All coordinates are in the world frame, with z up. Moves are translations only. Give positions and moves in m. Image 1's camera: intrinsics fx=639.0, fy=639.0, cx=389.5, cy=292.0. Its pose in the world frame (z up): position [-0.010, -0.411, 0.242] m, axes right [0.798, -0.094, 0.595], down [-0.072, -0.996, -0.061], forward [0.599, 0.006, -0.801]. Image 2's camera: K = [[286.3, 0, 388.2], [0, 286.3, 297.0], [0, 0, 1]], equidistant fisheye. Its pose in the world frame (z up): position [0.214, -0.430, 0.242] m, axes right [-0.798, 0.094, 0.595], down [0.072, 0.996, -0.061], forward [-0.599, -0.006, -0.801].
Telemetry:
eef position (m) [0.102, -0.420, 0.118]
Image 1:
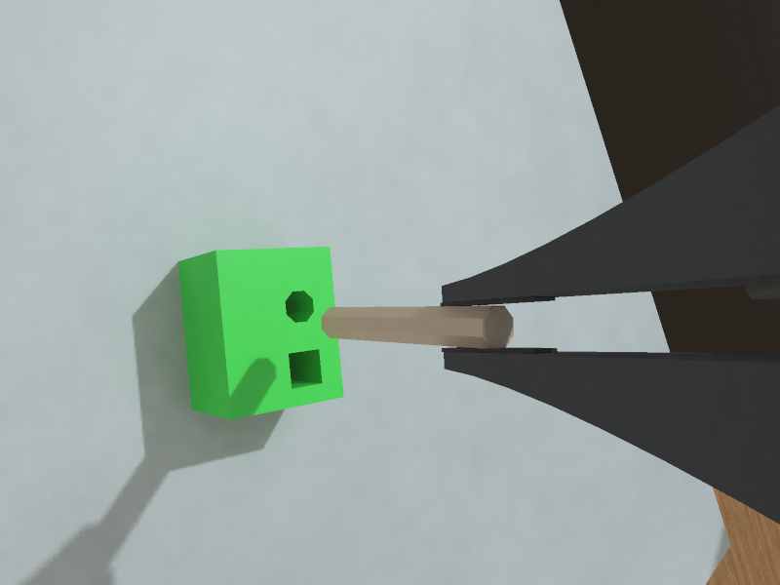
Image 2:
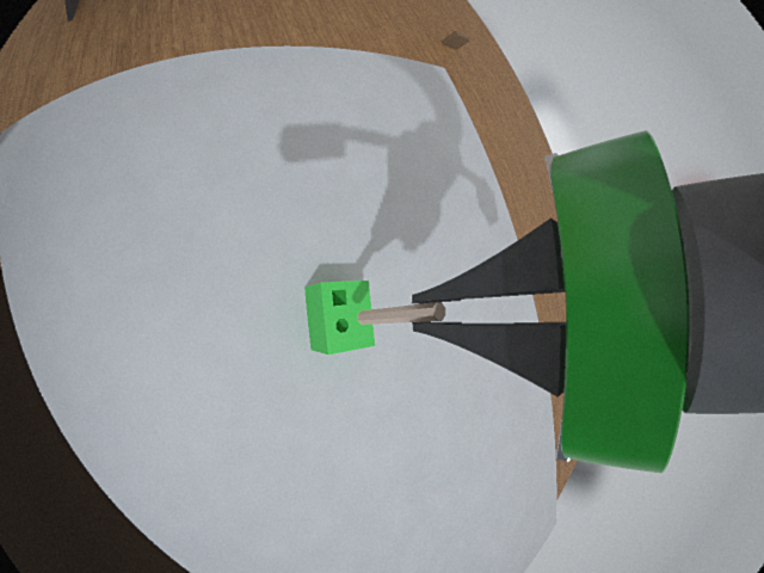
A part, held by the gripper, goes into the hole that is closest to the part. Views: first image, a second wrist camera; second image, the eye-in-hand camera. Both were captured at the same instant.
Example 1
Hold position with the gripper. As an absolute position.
[0.102, -0.420, 0.118]

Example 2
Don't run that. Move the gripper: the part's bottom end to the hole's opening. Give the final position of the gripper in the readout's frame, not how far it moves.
[0.105, -0.414, 0.089]
